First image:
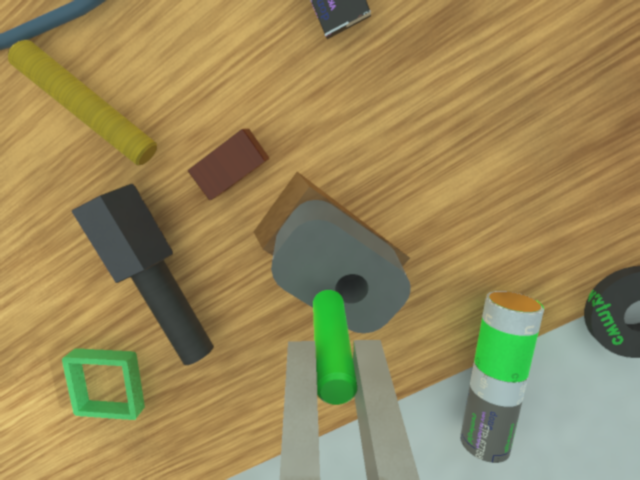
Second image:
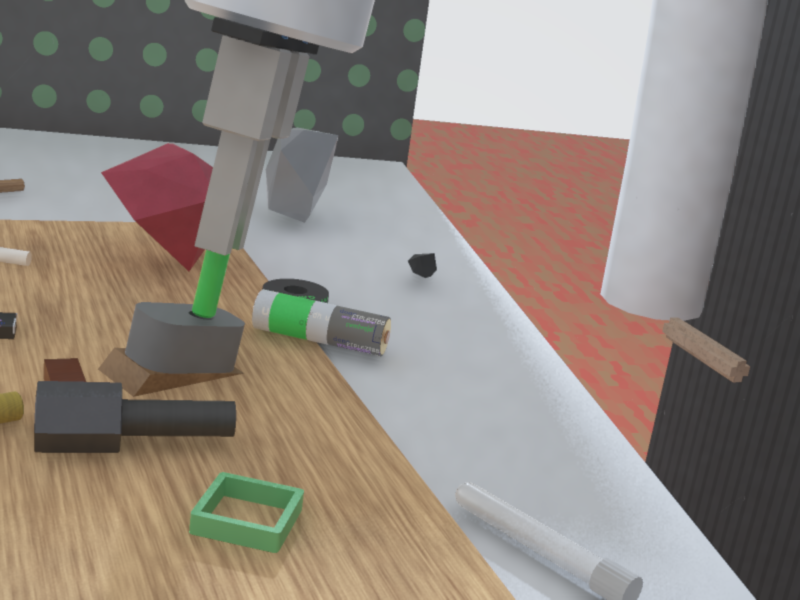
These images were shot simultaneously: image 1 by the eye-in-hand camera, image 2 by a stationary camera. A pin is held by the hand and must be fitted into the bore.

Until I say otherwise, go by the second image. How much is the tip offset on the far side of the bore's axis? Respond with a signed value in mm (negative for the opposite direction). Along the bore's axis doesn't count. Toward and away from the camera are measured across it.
-9.5

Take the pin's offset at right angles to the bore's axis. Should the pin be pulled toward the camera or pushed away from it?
pushed

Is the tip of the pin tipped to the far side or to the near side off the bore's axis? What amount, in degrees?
0 degrees
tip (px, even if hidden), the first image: (328, 301)
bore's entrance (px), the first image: (351, 289)
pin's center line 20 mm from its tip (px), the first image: (331, 334)
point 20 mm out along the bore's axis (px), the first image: (358, 319)
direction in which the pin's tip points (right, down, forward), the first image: [-0.03, -0.38, 0.92]
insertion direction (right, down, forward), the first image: [-0.03, -0.38, 0.92]
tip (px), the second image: (202, 314)
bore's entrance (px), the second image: (201, 315)
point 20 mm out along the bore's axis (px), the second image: (211, 275)
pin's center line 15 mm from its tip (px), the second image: (210, 284)
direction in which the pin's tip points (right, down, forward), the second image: [-0.26, 0.94, 0.21]
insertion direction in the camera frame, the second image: [-0.26, 0.94, 0.21]
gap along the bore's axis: 3.0 mm
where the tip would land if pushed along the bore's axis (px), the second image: (201, 320)
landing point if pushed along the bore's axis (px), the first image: (327, 297)
